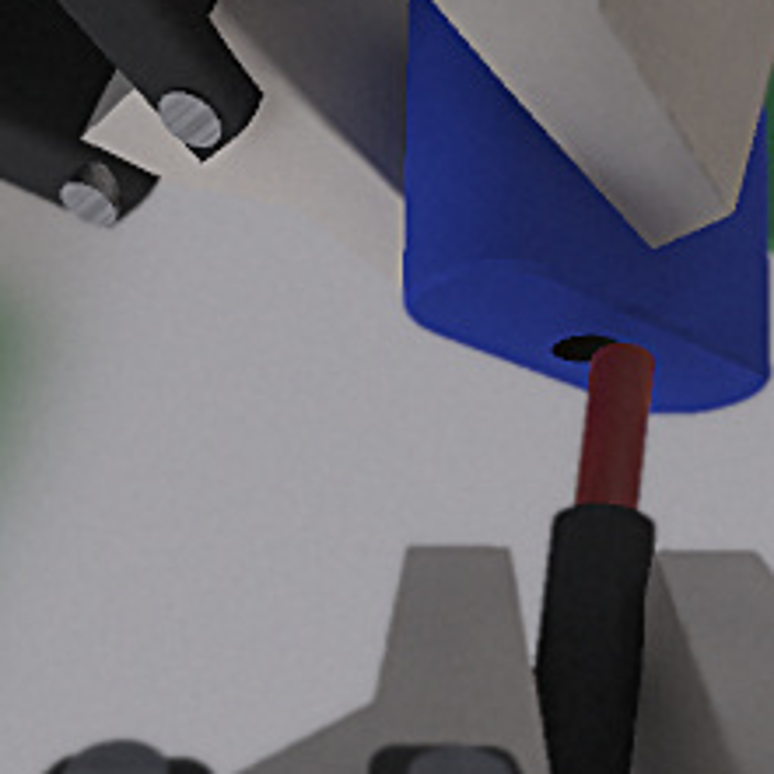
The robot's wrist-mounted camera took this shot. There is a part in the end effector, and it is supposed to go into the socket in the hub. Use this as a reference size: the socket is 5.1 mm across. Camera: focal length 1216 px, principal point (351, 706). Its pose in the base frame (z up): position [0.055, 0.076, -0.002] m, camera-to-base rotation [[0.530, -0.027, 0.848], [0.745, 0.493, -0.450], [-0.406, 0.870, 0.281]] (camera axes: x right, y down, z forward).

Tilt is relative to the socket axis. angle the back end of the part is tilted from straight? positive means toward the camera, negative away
+9.4°

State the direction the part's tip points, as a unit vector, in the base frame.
[0.32, -0.46, -0.83]

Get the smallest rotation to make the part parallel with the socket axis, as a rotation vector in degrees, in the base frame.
[-2, 9, -6]

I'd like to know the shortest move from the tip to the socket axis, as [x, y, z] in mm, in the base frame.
[2.8, -3.1, 2.4]

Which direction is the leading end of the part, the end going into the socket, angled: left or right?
right

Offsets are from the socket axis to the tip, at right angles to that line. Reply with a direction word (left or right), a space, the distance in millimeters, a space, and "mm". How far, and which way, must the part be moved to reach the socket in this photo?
left 3 mm

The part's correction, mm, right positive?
-3 mm

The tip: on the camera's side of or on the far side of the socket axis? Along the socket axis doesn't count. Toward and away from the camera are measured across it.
Camera's side

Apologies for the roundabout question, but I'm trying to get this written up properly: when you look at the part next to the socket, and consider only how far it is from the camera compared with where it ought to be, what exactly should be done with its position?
Move it farther from the camera

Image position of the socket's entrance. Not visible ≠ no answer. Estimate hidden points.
(585, 348)

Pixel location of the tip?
(623, 359)

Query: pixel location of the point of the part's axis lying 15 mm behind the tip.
(600, 554)

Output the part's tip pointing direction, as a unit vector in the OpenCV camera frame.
[0.16, -0.96, 0.25]

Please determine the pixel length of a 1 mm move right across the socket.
13.6

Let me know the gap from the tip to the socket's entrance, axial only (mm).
3

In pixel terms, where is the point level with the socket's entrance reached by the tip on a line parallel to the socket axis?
(622, 324)

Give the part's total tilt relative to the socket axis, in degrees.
11.2
